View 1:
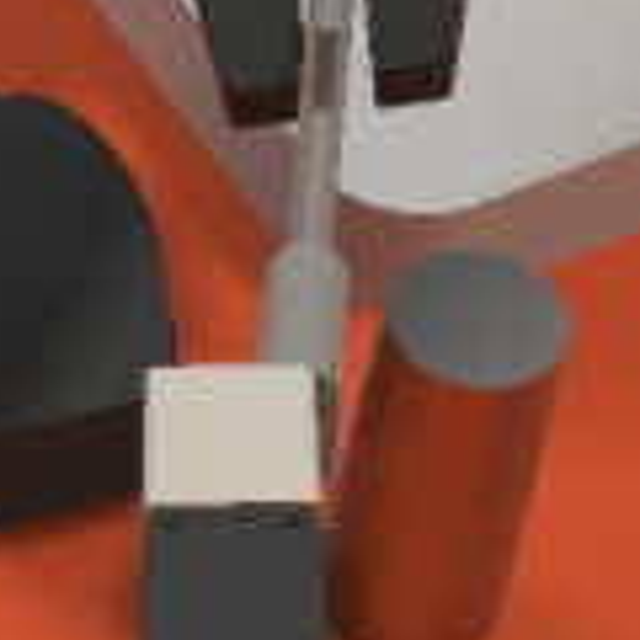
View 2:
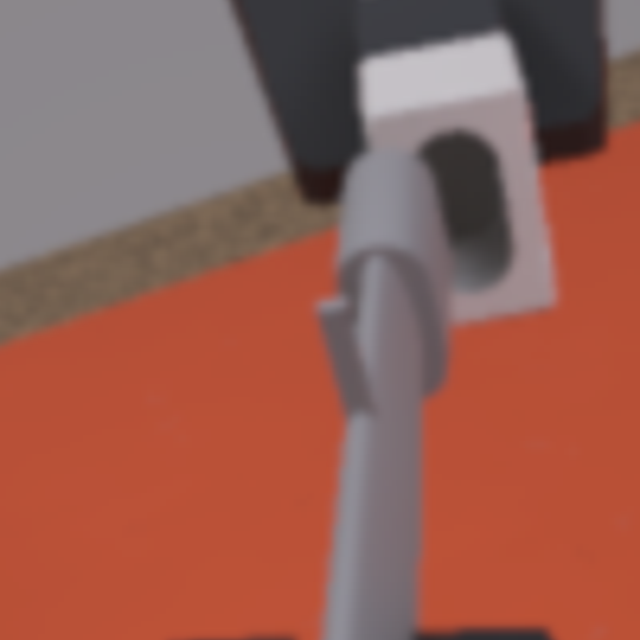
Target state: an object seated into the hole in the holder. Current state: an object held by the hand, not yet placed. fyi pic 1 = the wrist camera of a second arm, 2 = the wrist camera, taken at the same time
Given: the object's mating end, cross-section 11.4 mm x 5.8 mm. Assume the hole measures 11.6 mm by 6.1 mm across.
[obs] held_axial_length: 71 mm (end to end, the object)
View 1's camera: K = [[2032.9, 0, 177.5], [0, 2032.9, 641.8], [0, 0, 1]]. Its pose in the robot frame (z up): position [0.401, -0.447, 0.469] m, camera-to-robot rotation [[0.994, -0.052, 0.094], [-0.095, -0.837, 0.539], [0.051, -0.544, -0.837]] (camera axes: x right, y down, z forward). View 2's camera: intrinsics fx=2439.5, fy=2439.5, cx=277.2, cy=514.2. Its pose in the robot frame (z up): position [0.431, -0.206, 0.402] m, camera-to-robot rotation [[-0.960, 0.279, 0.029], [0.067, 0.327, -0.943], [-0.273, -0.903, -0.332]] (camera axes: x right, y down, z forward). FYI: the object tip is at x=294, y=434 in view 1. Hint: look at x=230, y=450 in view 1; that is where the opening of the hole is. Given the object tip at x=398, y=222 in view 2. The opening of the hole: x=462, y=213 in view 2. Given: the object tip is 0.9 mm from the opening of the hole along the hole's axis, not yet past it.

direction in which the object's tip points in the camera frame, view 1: [-0.09, 0.70, -0.71]
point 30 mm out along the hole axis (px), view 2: x=496, y=390
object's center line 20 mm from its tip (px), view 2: x=389, y=376
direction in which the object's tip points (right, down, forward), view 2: [0.07, -0.56, 0.83]
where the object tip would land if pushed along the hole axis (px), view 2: x=398, y=217
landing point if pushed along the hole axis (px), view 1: x=295, y=443
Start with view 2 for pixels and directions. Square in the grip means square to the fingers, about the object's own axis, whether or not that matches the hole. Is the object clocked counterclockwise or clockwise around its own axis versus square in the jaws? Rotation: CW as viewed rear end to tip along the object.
counterclockwise
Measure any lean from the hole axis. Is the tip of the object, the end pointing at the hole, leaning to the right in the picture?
Yes
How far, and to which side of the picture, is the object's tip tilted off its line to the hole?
4.8° to the right
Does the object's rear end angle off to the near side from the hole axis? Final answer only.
no
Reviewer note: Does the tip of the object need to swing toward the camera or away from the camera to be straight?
The tip needs to swing 7.2° away from the camera.
